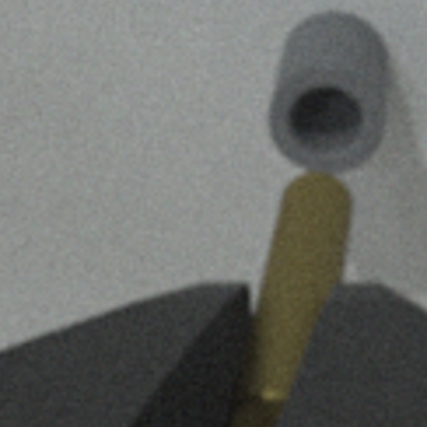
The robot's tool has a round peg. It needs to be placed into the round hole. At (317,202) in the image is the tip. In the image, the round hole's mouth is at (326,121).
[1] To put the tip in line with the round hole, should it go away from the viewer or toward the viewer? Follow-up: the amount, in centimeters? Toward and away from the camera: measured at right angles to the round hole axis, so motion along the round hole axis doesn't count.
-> Toward, 0.06 cm
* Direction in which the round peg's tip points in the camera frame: [0.03, -0.39, 0.92]
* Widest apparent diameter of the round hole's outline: 73 px
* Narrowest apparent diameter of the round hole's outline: 65 px
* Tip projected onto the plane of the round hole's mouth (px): (327,127)
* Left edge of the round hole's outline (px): (290,116)
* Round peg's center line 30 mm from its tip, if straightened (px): (293,376)
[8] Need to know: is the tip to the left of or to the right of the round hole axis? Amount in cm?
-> Right, 0.02 cm
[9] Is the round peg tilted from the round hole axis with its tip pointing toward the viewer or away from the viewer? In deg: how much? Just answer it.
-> Away, 3°
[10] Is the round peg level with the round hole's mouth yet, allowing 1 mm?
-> No
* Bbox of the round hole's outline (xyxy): [290, 88, 363, 154]
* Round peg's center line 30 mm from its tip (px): (287,360)
